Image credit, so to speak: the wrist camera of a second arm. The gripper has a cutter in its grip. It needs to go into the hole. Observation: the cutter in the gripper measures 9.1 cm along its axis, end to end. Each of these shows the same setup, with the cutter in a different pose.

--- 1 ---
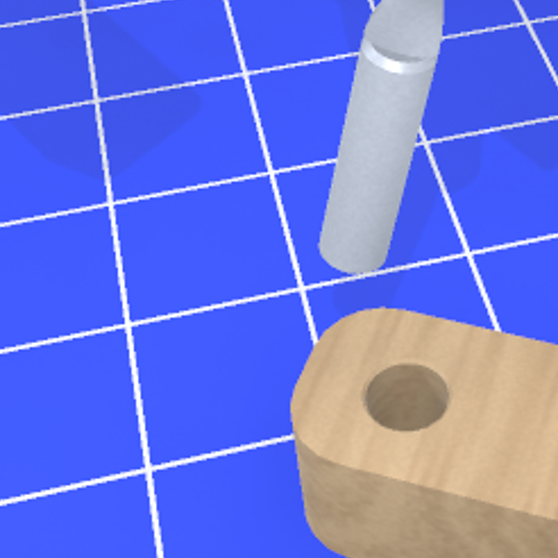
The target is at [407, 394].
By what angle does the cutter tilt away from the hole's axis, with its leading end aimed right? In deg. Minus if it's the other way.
-13

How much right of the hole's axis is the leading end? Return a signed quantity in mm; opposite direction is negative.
-7

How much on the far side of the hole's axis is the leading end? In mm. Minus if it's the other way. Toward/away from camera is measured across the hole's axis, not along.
+21
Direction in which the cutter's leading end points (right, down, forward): [-0.20, 0.74, 0.64]

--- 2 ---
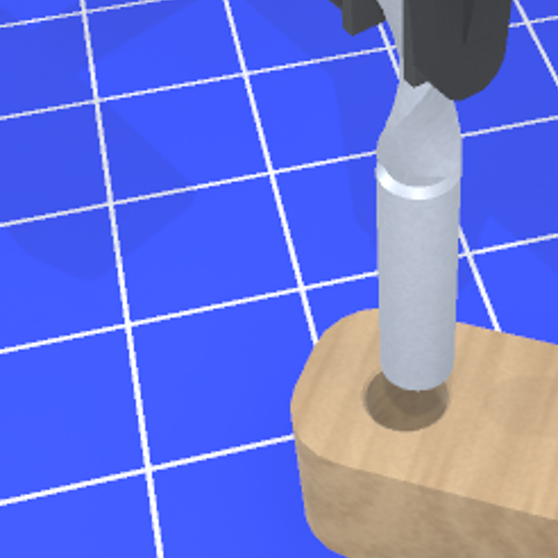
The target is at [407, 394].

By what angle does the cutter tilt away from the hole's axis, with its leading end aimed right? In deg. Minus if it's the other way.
-2

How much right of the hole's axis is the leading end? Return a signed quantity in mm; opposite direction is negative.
+2

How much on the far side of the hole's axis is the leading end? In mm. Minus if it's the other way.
-1
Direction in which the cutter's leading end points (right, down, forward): [-0.01, 0.71, 0.70]

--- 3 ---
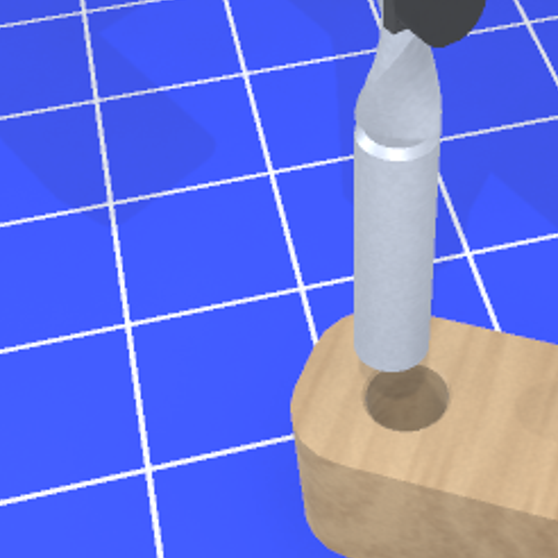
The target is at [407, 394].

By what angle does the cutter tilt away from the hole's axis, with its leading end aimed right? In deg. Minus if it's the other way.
-3

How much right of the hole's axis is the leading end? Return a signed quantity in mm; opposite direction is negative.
-2

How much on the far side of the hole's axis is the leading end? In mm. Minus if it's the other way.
-2
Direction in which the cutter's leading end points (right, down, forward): [-0.04, 0.75, 0.66]
